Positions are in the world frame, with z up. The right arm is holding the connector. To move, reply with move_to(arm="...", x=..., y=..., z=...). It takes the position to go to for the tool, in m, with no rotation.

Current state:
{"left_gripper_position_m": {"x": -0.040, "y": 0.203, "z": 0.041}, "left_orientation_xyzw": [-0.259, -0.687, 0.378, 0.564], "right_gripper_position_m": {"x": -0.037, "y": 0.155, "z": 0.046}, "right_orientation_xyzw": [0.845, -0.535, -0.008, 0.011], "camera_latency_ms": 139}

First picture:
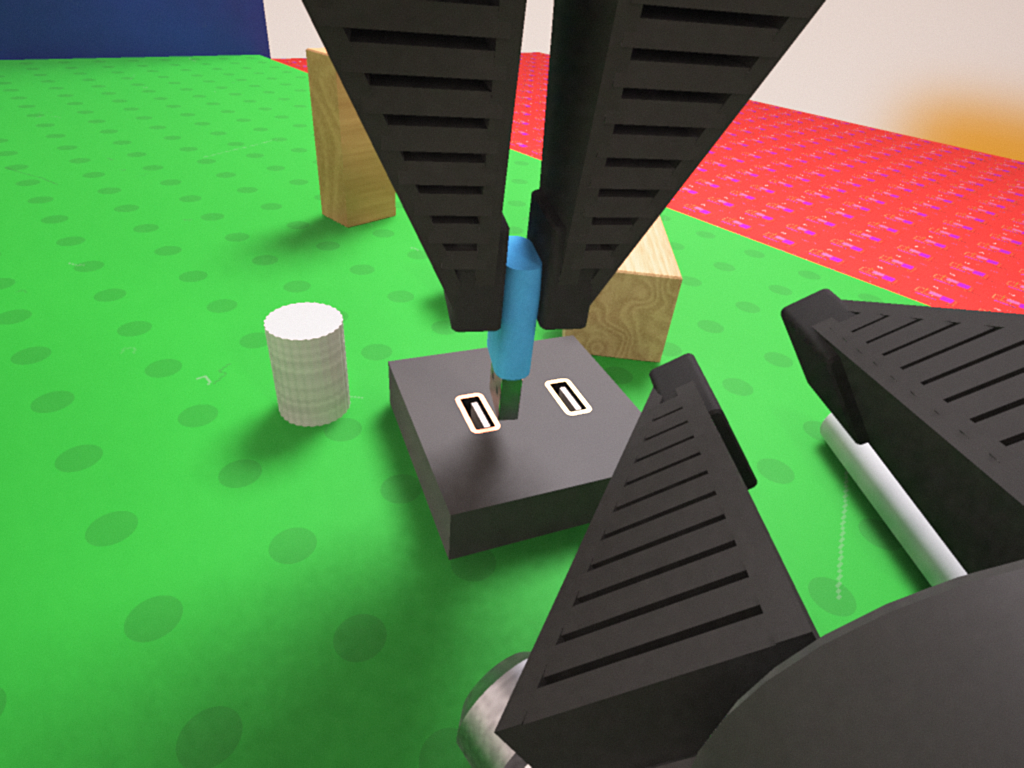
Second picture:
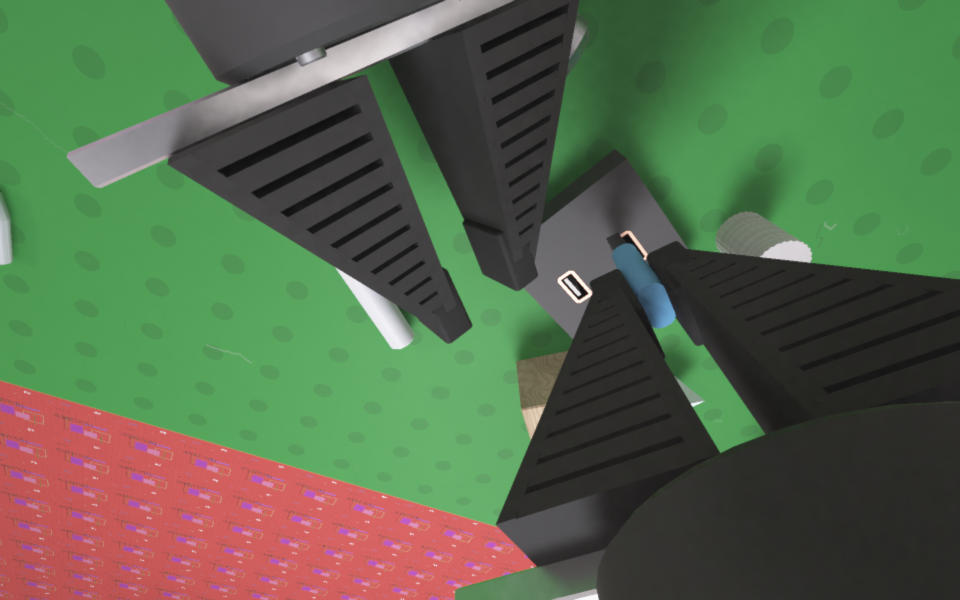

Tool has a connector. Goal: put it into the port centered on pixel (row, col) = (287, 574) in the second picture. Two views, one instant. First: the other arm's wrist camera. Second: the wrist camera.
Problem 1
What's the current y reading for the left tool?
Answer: 0.203
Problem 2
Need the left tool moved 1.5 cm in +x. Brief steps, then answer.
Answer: Now at {"x": -0.040, "y": 0.203, "z": 0.041}
Move by {"x": 0.015, "y": 0.000, "z": 0.000}
x: -0.040 + 0.015 = -0.025
y: 0.203 + 0.000 = 0.203
z: 0.041 + 0.000 = 0.041
Answer: move_to(arm="left", x=-0.025, y=0.203, z=0.041)
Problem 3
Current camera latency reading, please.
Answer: 139 ms
